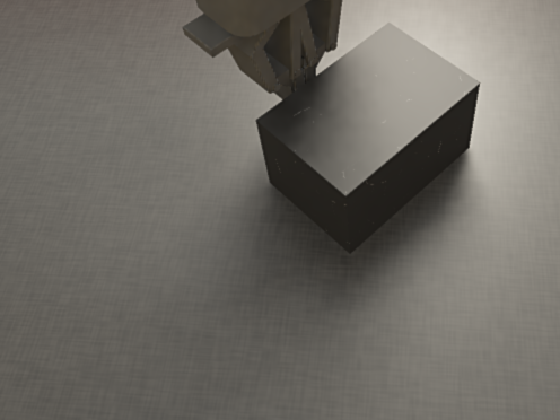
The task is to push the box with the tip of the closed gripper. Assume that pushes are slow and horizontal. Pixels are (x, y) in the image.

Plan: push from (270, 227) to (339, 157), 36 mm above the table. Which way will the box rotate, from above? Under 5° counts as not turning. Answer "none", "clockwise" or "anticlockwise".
none
